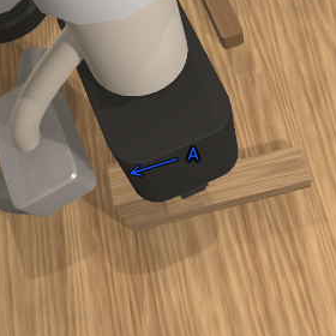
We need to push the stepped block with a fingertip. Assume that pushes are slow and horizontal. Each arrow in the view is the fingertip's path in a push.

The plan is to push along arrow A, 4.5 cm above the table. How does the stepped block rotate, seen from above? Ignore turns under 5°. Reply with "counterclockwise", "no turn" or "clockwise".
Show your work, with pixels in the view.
The push goes from [177, 158] to [130, 173].
In the view, it goes mostly left.
The center of mass is at [189, 189]. Projected to the push's height, it's at [183, 175].
The push's line passes above the center of mass.
Pushing left, above the center of mass, turns it counterclockwise.
Answer: counterclockwise
